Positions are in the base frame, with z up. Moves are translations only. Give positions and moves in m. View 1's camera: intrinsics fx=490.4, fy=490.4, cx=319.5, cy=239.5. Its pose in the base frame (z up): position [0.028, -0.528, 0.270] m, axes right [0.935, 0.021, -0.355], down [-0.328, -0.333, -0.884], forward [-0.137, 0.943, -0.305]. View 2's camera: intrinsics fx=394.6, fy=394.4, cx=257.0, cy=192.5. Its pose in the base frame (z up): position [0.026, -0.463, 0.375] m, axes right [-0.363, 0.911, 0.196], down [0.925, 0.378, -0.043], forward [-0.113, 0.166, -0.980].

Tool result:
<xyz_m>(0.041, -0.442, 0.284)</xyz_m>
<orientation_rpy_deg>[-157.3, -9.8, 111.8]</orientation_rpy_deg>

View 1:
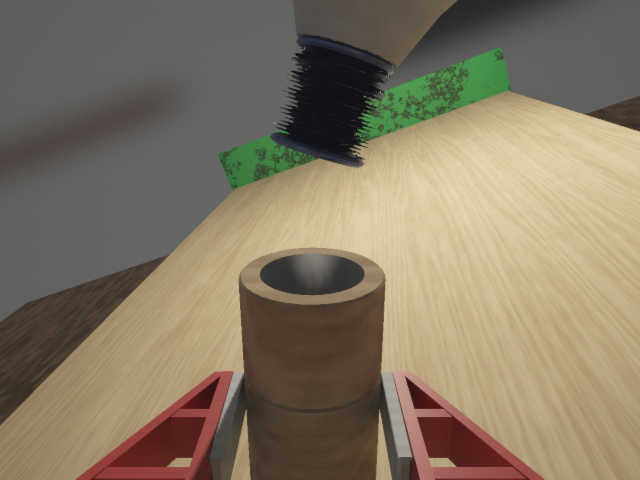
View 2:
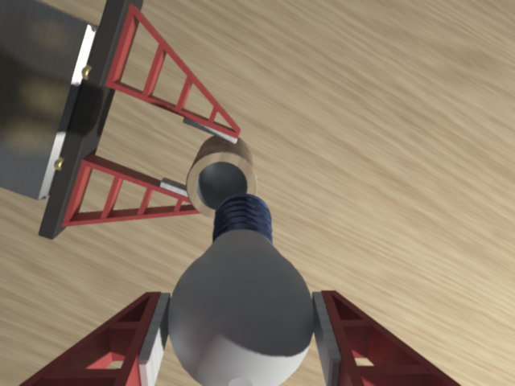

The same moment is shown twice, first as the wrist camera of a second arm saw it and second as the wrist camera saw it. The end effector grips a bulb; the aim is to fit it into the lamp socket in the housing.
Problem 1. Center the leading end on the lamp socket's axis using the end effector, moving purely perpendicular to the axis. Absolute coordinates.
(0.041, -0.450, 0.284)
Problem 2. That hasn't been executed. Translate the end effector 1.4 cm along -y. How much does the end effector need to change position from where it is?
(0.000, -0.014, 0.000)
